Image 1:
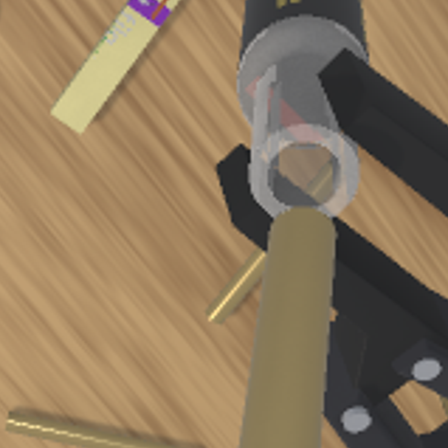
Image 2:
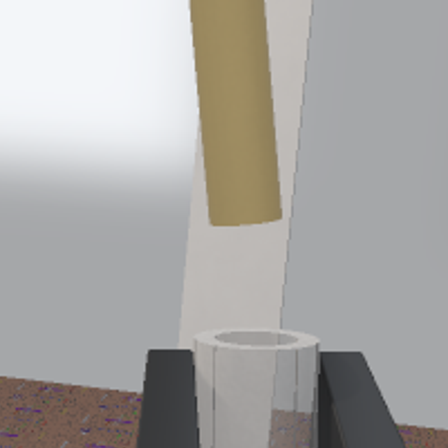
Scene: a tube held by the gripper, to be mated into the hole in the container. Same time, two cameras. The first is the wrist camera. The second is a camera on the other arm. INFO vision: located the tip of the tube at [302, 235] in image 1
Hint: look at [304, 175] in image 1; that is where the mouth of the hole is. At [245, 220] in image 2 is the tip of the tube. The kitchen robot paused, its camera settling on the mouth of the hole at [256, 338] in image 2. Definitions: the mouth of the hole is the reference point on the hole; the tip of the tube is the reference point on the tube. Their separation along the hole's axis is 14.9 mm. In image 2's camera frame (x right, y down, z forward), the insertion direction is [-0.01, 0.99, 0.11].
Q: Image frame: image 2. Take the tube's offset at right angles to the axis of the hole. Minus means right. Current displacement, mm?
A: 1.6 mm

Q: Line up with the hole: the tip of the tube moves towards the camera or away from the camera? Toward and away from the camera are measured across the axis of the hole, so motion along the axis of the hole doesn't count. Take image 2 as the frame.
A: away

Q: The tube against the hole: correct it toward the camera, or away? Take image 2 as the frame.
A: away

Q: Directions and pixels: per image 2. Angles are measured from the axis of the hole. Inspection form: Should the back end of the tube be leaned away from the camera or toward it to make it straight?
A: The back end should be leaned 3° away from the camera.

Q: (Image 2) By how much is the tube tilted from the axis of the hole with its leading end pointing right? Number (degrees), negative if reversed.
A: 6
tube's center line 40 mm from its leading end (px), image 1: [282, 418]
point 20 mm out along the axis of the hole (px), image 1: [304, 235]
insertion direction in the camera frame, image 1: [0.14, -0.51, 0.85]
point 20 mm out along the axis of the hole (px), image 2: [260, 178]
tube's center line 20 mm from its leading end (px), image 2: [231, 55]
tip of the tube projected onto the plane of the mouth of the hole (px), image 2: [243, 340]
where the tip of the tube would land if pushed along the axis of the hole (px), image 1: [302, 191]

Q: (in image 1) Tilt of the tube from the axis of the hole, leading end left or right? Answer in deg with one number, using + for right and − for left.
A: 3

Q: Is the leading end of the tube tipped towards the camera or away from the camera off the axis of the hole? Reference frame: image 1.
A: towards
